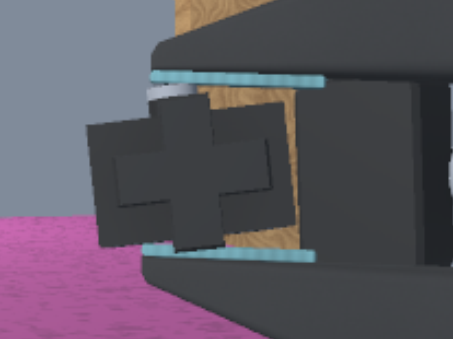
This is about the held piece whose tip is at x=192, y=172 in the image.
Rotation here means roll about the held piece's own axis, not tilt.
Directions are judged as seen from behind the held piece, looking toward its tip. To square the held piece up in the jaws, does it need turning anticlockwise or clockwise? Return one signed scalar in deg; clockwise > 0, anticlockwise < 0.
-9

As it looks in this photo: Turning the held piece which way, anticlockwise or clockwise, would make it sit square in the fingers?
clockwise

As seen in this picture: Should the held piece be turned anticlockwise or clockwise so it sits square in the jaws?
clockwise
